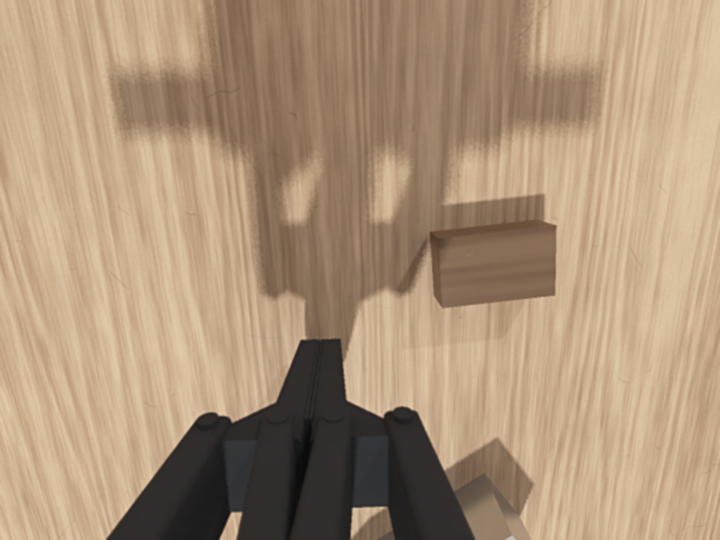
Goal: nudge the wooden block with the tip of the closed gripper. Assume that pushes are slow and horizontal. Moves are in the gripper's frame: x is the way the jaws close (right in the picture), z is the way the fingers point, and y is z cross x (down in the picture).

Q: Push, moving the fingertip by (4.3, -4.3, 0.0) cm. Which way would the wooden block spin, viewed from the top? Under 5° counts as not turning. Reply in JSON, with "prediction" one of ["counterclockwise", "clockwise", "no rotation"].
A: {"prediction": "clockwise"}
